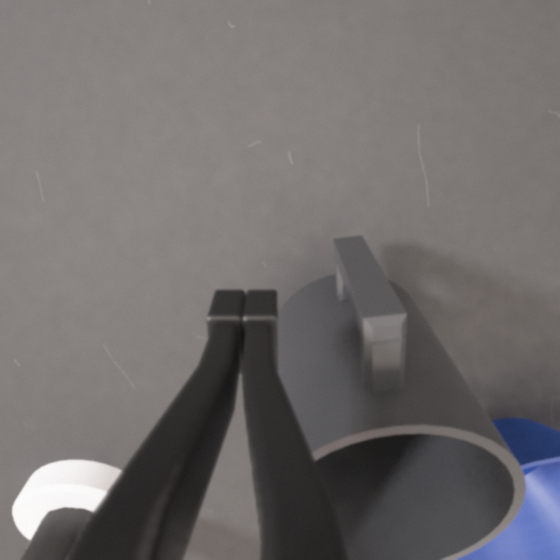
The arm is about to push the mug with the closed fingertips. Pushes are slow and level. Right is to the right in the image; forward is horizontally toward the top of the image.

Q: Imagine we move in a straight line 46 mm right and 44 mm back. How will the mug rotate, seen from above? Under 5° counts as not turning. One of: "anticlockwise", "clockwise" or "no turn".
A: clockwise

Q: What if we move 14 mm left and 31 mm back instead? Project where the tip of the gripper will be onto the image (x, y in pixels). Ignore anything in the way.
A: (208, 395)

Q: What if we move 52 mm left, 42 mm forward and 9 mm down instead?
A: (38, 160)

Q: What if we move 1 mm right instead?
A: (251, 316)
